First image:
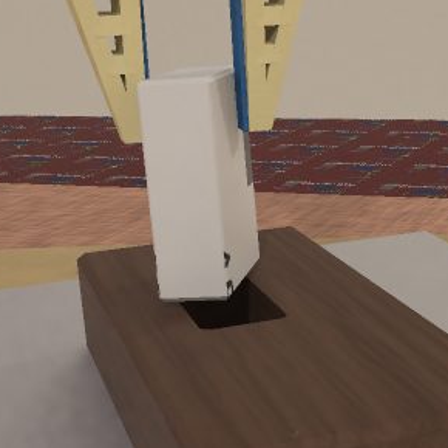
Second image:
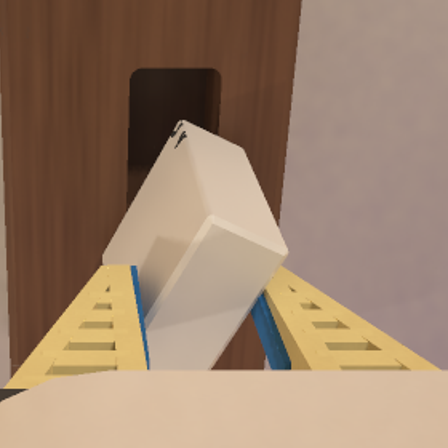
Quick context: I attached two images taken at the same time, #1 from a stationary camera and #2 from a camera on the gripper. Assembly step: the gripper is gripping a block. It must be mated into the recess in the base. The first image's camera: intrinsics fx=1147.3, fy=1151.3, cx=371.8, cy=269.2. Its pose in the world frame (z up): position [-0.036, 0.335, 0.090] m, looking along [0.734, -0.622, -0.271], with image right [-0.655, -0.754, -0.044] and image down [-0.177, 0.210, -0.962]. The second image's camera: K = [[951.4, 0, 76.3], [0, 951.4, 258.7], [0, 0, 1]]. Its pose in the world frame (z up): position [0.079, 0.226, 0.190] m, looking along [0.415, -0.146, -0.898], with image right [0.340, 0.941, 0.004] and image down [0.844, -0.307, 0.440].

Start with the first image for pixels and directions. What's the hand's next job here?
Turn the block 26.2° counterclockwise, as seen from its rear end. Move the block 1.7 mm right and 7.8 mm towards the camera. Then guide it straight in.
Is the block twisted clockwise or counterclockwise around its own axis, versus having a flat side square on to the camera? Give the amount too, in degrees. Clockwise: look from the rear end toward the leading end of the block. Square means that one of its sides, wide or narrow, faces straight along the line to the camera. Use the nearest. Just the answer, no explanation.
Clockwise, 14.2°
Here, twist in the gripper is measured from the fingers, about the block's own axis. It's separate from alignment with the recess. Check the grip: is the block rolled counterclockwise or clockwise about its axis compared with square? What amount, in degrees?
Clockwise, 26.2°
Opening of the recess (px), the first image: (223,299)
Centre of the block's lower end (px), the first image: (212,280)
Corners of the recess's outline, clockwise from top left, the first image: (163,283), (241,272), (290,317), (201,331)
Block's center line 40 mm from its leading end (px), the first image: (192,74)
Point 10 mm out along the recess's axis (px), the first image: (219,248)
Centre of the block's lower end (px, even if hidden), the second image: (170,203)
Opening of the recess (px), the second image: (172,159)
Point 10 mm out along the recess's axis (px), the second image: (177,179)
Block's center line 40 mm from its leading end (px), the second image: (196,318)
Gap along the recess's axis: 1.6 mm
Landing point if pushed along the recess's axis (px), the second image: (169,200)
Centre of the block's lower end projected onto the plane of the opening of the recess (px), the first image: (213,288)
